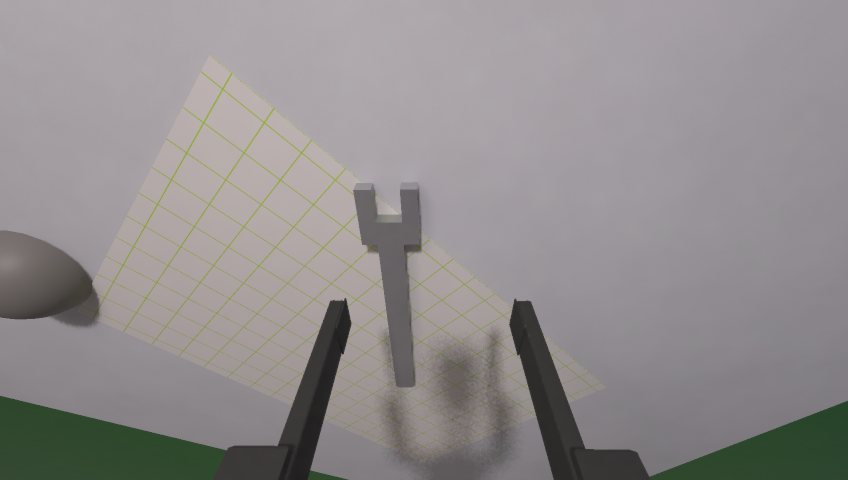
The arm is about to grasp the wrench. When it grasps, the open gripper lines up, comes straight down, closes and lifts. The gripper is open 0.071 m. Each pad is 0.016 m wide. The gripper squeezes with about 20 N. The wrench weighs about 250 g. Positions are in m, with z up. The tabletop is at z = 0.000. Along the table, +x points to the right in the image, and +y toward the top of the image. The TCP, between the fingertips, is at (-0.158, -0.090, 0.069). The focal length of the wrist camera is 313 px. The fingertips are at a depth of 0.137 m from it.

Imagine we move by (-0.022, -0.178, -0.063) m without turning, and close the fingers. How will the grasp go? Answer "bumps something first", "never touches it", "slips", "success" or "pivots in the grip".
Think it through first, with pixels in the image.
Open fingertips: (365, 394) and (441, 394)
Their height above the table: 0.006 m
Way in: clear.
Between the pads: nothing. They close 0.009 m to the side of it.
Answer: never touches it
